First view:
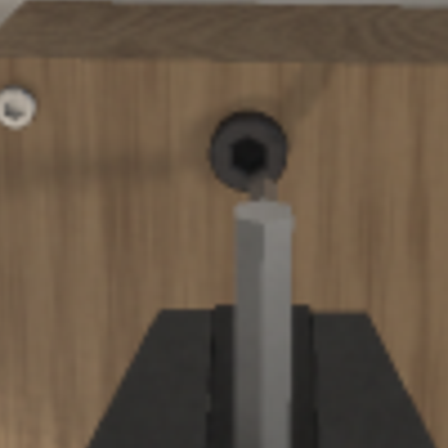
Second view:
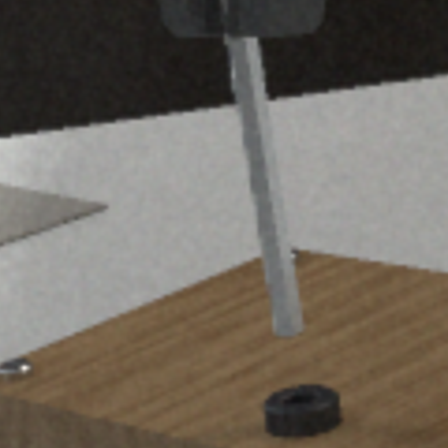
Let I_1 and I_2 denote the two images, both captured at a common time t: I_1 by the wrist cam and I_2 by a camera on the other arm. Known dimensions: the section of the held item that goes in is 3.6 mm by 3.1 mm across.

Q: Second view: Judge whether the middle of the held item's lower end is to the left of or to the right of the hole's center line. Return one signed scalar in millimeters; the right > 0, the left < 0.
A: -0.2

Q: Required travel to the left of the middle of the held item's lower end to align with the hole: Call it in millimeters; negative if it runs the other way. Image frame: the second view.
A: -0.2

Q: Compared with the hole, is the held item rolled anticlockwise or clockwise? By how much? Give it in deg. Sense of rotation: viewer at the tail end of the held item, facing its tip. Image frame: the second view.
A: Hard to tell from this view: somewhere between 25 deg clockwise and 8 deg anticlockwise. I'd look again from closer, or from another side.

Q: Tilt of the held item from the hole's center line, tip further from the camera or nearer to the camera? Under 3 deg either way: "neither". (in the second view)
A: neither

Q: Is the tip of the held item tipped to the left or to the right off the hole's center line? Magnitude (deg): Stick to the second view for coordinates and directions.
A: 2 deg right

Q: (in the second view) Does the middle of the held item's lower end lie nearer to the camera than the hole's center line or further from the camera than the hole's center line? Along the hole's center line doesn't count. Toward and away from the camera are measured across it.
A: Further

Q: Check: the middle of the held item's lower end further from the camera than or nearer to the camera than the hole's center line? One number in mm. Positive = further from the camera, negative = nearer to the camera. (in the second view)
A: 2.6
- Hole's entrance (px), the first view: (247, 156)
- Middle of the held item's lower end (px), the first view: (263, 192)
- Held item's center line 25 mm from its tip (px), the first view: (263, 290)
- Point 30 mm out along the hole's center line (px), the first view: (229, 264)
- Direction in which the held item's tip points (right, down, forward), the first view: [0.00, -0.27, 0.96]
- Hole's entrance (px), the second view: (300, 396)
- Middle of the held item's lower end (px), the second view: (289, 333)
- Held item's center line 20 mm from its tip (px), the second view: (262, 165)
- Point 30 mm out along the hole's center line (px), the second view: (266, 144)
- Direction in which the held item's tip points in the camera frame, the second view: [0.18, 0.94, 0.28]
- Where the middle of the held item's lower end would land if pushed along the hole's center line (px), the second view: (297, 389)
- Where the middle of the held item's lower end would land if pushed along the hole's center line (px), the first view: (266, 170)

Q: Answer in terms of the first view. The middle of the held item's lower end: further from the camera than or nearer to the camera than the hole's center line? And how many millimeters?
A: 1.3 mm further
